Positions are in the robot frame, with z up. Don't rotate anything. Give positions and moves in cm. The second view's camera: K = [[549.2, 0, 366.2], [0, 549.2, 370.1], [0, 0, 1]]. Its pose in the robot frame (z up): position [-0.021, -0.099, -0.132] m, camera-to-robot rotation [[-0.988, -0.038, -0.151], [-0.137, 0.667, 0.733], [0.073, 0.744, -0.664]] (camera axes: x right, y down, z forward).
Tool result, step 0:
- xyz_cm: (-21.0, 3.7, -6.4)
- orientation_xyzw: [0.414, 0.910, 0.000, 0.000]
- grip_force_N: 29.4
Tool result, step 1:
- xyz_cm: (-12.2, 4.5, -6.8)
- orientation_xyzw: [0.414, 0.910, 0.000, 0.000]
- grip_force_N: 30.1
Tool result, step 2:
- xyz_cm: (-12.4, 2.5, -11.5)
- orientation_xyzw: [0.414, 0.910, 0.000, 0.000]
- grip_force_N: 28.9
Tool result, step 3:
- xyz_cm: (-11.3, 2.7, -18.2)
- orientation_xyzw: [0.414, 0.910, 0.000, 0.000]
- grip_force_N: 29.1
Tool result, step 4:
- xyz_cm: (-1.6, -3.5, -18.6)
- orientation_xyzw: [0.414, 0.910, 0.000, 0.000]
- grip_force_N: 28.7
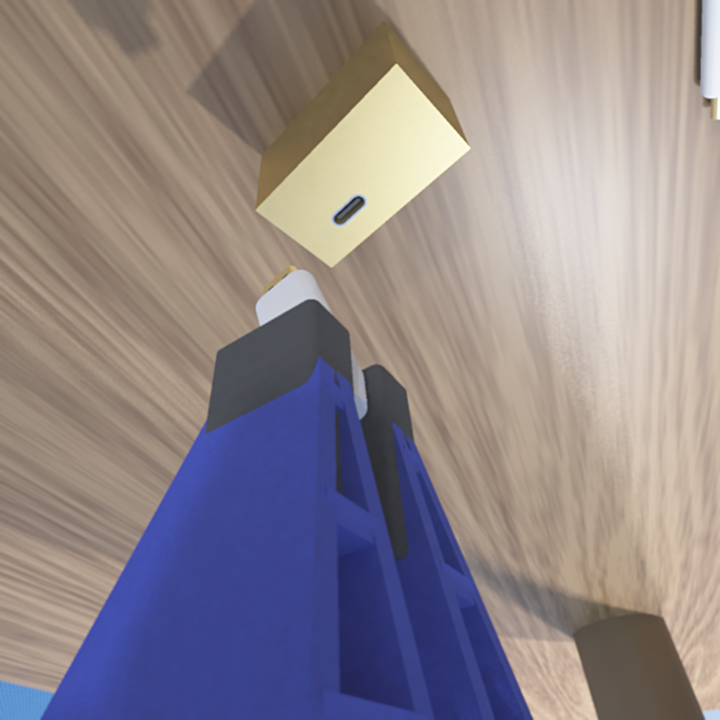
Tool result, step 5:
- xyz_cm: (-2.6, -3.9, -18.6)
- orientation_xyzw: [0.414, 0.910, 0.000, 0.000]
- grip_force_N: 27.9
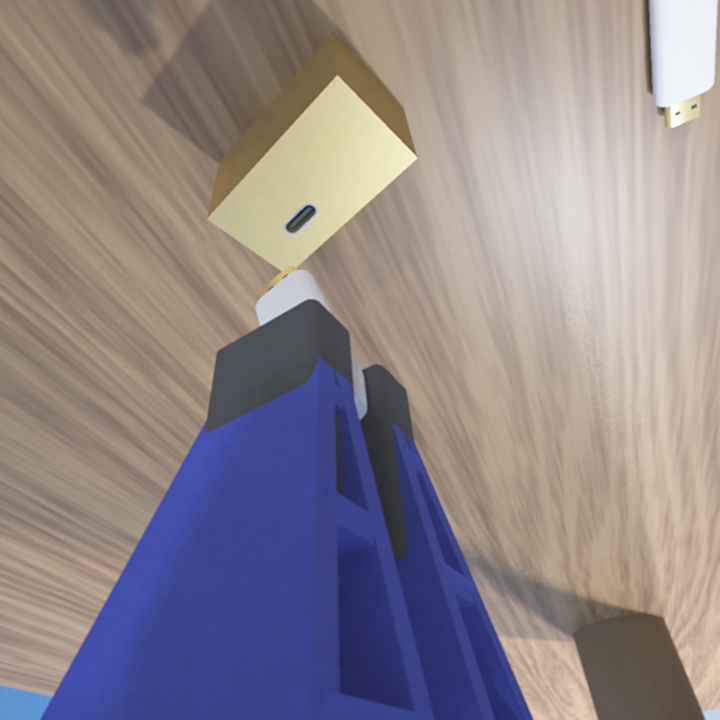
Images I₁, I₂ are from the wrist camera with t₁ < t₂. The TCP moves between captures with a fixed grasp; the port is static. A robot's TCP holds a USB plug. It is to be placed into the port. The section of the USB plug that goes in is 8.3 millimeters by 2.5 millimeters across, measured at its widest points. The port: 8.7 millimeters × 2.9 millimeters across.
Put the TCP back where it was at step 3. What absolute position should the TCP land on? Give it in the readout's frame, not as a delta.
(-11.3, 2.7, -18.2)

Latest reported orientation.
[0.414, 0.910, 0.000, 0.000]

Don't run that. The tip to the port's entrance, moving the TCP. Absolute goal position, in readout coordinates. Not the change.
(-3.0, -4.0, -20.6)

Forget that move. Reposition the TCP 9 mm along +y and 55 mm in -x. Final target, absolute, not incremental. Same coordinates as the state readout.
(-8.1, -3.0, -18.6)
